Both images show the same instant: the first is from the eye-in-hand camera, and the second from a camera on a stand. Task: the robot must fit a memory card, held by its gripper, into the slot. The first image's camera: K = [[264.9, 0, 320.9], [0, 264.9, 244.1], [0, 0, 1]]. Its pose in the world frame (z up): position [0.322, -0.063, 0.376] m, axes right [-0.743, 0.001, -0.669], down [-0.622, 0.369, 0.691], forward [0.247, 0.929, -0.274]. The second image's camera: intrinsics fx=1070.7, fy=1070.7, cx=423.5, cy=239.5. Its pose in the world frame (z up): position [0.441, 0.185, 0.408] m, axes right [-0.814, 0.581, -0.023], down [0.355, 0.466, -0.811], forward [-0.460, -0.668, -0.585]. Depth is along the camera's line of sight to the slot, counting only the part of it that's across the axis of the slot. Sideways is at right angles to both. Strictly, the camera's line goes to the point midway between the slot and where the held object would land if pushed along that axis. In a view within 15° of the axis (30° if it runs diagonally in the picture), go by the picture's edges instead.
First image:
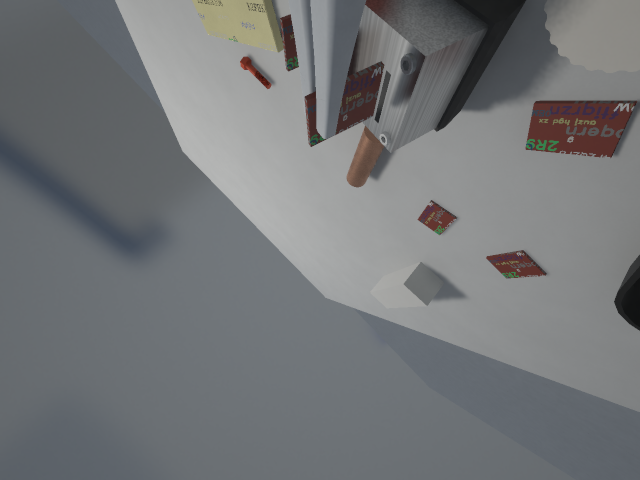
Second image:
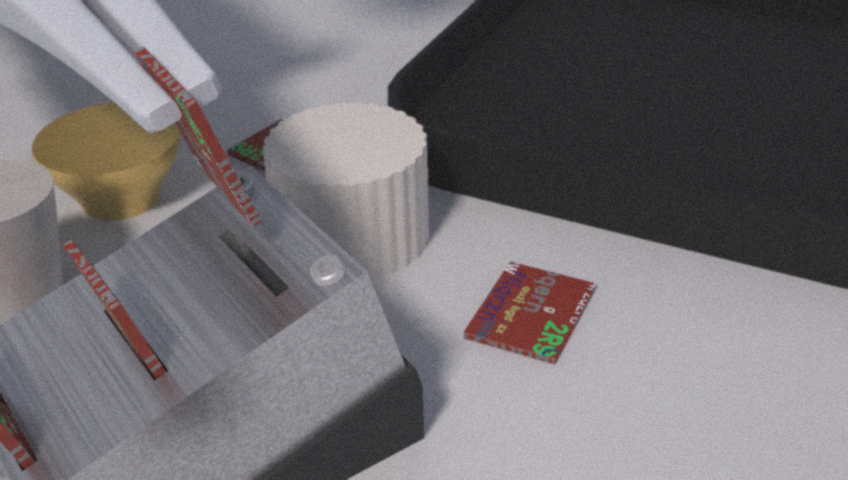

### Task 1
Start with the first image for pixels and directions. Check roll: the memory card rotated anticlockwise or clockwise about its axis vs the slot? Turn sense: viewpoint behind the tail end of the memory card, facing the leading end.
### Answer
clockwise
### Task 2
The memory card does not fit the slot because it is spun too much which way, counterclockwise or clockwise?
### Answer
clockwise
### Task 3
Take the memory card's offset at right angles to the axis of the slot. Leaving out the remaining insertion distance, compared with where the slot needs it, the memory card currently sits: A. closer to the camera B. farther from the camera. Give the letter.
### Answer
A
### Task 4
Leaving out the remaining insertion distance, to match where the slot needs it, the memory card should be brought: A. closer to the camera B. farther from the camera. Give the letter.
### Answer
B
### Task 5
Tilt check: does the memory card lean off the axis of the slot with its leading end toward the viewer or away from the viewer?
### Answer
toward
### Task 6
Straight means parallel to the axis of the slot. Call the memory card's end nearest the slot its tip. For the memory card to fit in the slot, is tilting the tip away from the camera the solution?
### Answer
Yes
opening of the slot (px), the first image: (381, 99)
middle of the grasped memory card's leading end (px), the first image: (377, 91)
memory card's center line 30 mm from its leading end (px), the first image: (312, 122)
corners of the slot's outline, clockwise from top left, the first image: (386, 70), (391, 74), (378, 123), (374, 119)
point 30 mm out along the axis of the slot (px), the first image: (326, 127)
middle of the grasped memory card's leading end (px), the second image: (230, 194)
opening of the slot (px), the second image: (252, 260)
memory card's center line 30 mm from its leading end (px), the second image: (168, 83)
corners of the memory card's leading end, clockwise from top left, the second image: (201, 169), (209, 163), (262, 222), (253, 228)
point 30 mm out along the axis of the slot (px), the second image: (195, 148)
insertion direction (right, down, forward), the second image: [0.23, 0.69, 0.68]
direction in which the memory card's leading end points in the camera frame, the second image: [0.25, 0.64, 0.72]
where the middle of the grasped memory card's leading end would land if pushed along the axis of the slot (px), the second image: (245, 224)
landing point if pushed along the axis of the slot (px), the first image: (394, 83)
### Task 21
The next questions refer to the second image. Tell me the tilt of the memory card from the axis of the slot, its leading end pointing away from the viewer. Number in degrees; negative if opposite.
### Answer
+3.0
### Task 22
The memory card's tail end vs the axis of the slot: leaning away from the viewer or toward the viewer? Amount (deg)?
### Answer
toward, 3.0°
